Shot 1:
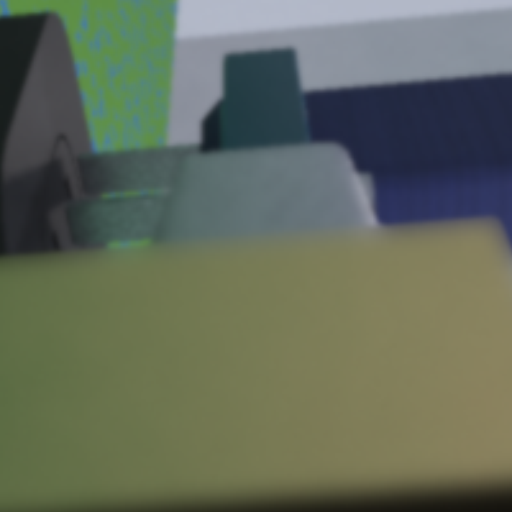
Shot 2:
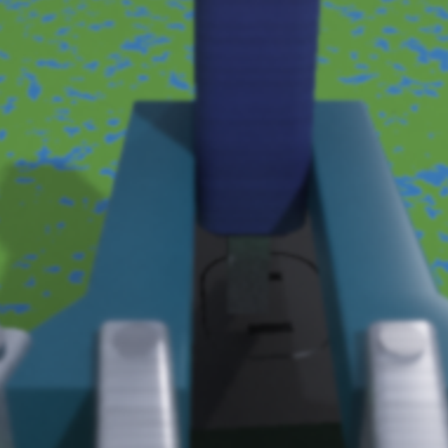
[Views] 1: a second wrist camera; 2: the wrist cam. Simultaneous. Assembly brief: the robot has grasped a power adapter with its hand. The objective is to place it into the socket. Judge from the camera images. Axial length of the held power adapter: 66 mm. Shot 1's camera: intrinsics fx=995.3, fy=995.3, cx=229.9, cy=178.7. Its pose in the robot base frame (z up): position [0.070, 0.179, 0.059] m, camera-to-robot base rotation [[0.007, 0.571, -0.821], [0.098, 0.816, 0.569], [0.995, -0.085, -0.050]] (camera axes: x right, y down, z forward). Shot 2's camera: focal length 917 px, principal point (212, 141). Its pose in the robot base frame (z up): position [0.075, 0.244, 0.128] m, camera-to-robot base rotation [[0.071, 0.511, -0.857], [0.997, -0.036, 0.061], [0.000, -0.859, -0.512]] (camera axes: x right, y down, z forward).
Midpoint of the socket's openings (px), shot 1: (65, 225)
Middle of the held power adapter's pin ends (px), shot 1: (75, 198)
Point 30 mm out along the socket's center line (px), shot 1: (279, 207)
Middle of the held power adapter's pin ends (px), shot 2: (246, 286)
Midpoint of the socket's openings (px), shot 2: (265, 301)
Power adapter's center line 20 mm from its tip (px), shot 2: (248, 185)
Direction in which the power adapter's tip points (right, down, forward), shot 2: [0.00, 0.86, 0.51]
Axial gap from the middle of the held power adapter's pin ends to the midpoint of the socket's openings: 1.7 mm
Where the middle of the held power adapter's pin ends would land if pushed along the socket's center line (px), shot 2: (245, 294)
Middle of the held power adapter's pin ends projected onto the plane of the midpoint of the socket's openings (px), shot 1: (63, 199)
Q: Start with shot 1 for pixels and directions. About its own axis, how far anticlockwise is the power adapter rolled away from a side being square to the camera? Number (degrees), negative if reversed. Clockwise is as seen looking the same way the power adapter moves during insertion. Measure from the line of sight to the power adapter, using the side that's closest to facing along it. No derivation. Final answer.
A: 31
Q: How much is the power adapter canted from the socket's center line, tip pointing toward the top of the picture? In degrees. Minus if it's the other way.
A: 0
